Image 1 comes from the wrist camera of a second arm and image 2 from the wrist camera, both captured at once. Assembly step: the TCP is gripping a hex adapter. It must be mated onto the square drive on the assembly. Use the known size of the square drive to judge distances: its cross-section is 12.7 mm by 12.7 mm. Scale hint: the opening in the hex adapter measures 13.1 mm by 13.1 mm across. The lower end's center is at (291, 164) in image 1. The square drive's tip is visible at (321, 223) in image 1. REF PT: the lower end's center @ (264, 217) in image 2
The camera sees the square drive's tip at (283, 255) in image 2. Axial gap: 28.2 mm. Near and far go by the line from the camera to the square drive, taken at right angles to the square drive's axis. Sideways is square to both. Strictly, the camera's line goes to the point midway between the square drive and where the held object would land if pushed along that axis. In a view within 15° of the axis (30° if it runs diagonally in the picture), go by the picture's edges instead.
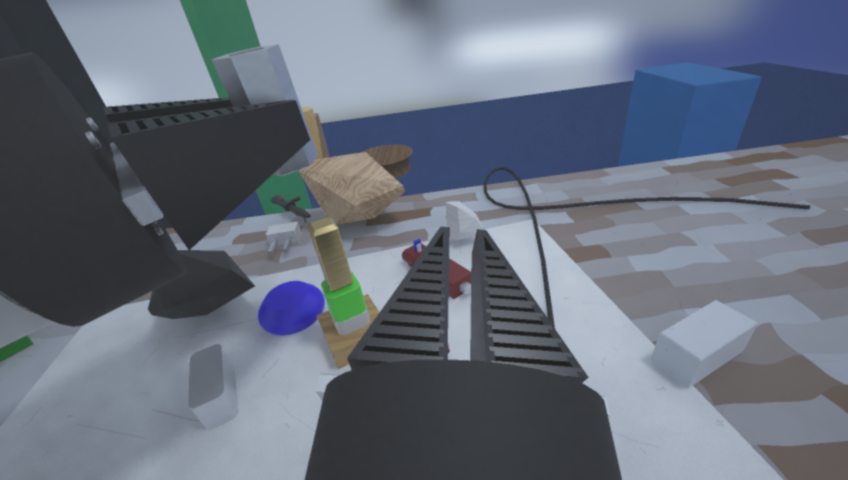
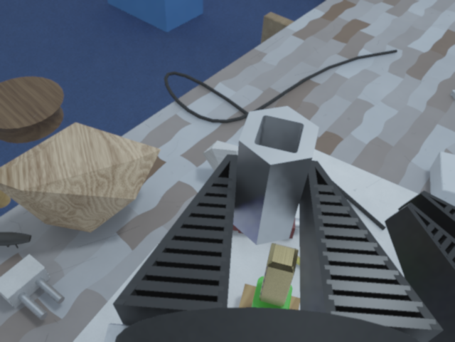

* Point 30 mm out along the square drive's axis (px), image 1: (303, 165)
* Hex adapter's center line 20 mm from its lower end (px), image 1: (274, 121)
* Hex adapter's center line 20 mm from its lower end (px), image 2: (269, 187)
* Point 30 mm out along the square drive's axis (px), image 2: (294, 214)
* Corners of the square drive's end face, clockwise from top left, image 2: (273, 242), (296, 248), (293, 268), (269, 262)
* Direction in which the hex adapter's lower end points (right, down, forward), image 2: [-0.03, 0.63, 0.78]
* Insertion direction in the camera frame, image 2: [-0.04, 0.67, 0.74]
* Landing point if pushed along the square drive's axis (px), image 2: (257, 255)
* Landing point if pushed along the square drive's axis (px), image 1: (308, 217)
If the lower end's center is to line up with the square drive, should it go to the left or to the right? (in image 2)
Right
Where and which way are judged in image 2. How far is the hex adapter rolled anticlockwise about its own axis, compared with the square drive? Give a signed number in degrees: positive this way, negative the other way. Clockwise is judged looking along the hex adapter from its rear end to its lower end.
-1
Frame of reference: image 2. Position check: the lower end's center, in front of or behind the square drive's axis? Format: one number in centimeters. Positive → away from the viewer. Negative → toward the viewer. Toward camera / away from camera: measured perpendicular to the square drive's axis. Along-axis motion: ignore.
-0.3
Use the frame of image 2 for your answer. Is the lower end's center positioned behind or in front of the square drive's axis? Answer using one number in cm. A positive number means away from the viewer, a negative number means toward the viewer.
-0.3
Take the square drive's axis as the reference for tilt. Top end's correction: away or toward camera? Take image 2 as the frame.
away
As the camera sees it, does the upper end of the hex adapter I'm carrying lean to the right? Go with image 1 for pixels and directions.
No
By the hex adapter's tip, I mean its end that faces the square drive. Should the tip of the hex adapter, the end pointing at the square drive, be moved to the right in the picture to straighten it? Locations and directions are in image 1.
No
